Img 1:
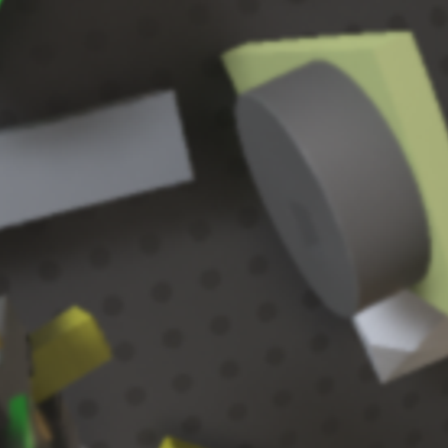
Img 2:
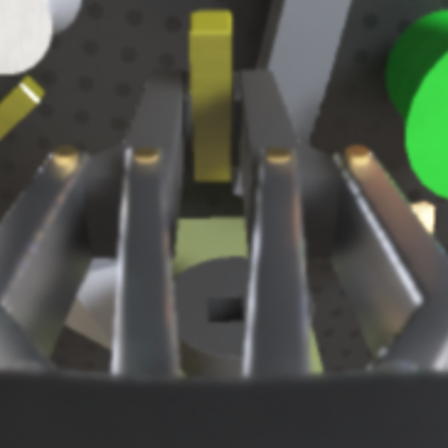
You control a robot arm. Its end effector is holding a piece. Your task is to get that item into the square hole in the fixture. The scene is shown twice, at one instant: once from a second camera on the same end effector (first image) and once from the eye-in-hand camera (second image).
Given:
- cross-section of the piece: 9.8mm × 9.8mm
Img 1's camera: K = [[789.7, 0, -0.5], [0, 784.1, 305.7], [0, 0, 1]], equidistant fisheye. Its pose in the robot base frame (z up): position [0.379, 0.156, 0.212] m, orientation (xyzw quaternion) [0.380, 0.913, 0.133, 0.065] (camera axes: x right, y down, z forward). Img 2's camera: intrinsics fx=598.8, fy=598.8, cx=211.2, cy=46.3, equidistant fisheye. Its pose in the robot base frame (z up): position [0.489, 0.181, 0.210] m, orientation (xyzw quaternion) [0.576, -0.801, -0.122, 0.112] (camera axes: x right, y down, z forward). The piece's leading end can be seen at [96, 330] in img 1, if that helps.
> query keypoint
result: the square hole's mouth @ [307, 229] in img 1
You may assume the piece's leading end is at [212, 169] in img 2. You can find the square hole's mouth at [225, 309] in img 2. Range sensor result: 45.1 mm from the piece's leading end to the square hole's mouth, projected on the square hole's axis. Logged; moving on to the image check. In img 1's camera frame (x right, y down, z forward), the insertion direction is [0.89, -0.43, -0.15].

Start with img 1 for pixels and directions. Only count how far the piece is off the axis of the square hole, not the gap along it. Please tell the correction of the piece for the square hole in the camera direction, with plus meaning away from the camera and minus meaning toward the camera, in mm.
-11 mm
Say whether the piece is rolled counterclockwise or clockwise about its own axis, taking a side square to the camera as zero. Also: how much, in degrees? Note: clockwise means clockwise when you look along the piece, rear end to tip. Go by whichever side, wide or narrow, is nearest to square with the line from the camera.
Unclear from this view: somewhere between 34° clockwise and 2° clockwise. I'd look again from closer, or from another side.
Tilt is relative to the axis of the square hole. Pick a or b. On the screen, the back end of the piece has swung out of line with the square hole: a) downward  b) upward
a
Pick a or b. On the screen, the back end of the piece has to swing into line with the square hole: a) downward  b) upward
b
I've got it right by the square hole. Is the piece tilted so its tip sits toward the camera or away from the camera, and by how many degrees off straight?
Tip away from the camera, 14°
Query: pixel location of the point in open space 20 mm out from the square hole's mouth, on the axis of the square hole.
[214, 274]
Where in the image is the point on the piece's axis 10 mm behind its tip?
[54, 355]
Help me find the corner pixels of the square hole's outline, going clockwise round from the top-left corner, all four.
[287, 198], [307, 208], [327, 262], [306, 248]
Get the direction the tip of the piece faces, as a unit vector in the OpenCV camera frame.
[0.85, -0.51, 0.10]
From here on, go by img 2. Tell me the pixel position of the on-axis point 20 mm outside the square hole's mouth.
[226, 261]
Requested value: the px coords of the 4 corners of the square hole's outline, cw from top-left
[206, 298], [241, 297], [244, 321], [207, 322]
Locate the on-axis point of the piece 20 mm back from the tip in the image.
[211, 117]
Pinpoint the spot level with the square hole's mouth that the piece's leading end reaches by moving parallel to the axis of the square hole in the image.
[212, 287]
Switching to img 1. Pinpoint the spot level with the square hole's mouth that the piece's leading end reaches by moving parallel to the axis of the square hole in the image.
[294, 234]
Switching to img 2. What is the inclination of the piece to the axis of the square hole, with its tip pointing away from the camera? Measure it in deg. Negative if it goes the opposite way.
15
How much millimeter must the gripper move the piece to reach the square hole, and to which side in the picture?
4 mm to the right
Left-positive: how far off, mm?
4 mm
